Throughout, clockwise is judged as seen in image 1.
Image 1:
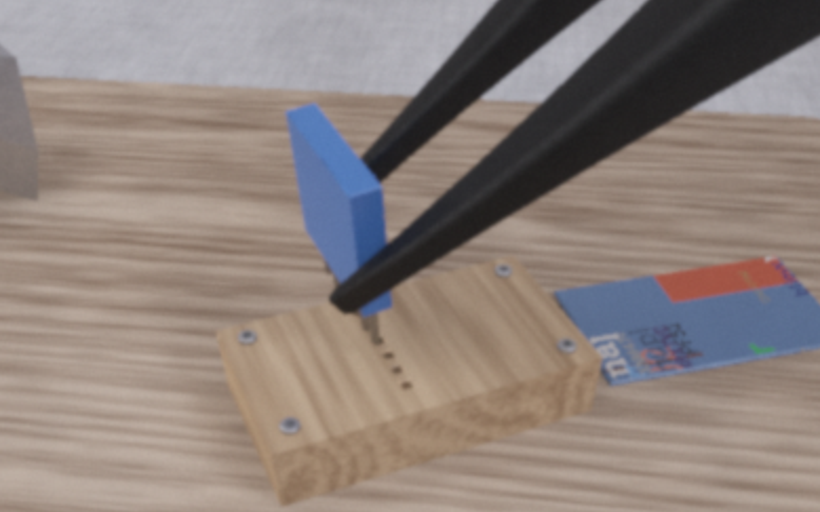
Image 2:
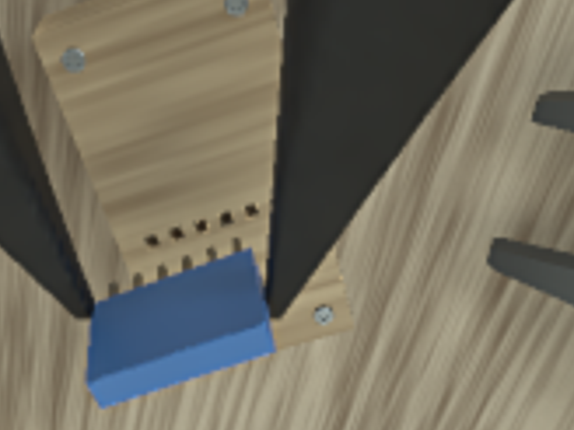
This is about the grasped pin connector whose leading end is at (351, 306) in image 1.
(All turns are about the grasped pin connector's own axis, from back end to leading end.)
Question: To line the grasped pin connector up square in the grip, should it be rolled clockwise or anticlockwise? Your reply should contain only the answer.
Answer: clockwise
